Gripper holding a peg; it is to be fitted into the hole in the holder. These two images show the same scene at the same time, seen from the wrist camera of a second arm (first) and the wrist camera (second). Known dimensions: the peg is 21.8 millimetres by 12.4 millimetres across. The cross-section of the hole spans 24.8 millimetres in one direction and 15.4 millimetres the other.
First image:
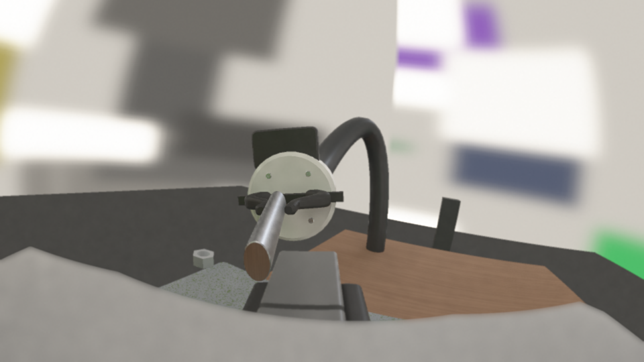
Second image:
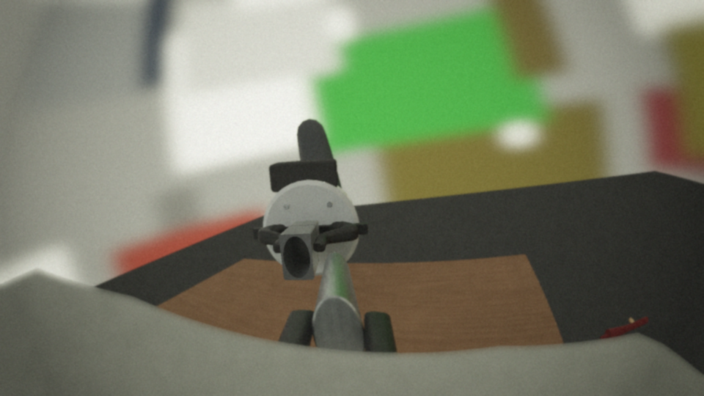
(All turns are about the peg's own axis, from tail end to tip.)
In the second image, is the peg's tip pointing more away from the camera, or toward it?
Away

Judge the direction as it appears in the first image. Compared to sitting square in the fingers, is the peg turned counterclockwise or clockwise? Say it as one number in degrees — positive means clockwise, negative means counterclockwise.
9
